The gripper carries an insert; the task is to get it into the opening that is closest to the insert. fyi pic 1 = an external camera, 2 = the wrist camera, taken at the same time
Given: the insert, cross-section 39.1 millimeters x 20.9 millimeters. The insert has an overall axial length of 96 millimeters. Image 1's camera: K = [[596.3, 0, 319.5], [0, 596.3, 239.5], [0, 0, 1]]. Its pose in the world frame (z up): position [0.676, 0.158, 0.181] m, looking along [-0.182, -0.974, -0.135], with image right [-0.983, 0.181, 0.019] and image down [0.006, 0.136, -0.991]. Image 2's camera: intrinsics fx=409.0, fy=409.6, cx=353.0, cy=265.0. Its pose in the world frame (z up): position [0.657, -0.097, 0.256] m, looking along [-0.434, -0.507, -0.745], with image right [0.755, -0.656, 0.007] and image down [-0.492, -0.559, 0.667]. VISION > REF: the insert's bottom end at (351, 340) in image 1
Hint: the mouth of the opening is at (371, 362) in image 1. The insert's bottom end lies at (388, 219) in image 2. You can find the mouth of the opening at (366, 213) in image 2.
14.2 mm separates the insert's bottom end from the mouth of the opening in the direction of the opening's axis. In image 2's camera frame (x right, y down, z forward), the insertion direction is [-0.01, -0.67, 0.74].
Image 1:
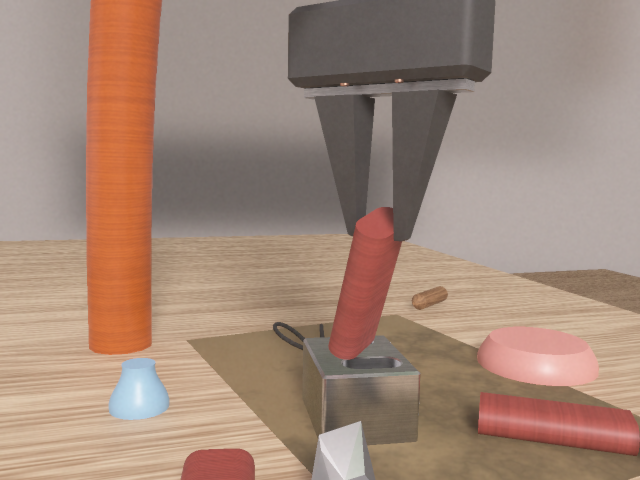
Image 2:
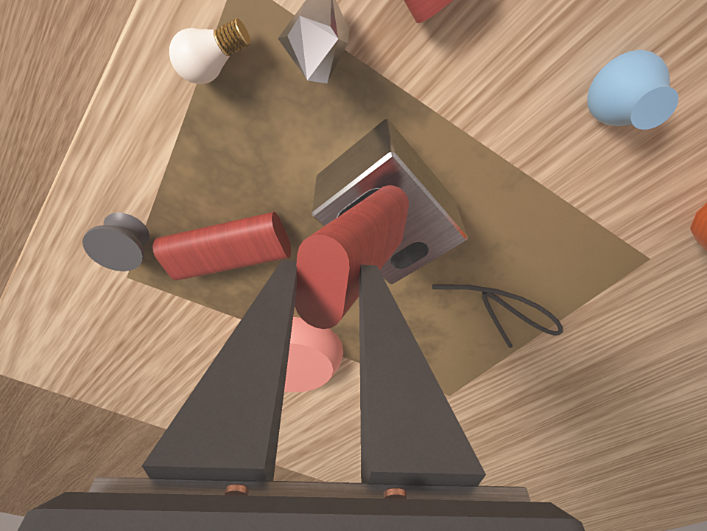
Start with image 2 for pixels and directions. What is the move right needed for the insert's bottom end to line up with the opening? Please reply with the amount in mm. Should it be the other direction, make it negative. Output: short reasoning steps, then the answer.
Tip at (388, 219), opening at (366, 213)
Gap along the axis ≈ 14.2 mm
Pushed straight in, it lands at (386, 205)
Its miss has a component of 21.2 px right
Scale that way ≈ 1.65 px/mm
Offset = 21.2 / 1.65 = 12.8 mm
Answer: -12.8
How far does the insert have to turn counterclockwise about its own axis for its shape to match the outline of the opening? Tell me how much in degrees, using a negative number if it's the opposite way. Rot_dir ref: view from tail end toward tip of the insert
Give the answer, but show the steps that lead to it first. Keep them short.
Across its tip, its midline runs from (371, 214) to (405, 223)
Matched to the opening, that would run from (378, 204) to (398, 233)
So it's rolled about 44° counterclockwise
Answer: -44
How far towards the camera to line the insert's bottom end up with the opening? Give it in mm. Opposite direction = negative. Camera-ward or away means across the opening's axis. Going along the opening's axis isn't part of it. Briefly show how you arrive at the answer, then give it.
Image 2: tip at (388, 219), opening at (366, 213)
Image 1: tip at (351, 340), opening at (371, 362)
Let g be the gap along the axis, d the offset away from image 2's camera, and s the offset to the right in image 2
s ≈ 12.9 mm
In image 2 it looks 4.0 mm out along the axis: 0.57 g + 0.82 d - 0.04 s = 4.0
In image 1 it looks 13.4 mm out along the axis: 0.94 g + 0.31 d + 0.11 s = 13.4
Solving: g = 14.2 mm, d = -4.3 mm
Answer: -4.3
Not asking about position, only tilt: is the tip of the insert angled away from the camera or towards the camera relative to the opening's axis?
Away
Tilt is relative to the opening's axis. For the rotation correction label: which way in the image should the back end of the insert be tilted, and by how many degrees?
Right, 18°
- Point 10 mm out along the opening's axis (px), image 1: (372, 347)
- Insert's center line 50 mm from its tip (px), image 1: (366, 283)
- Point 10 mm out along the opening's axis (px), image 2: (366, 222)
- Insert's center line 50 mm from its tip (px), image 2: (360, 246)
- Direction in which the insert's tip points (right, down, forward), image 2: [0.34, -0.35, 0.87]
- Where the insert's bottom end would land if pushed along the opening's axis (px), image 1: (351, 361)
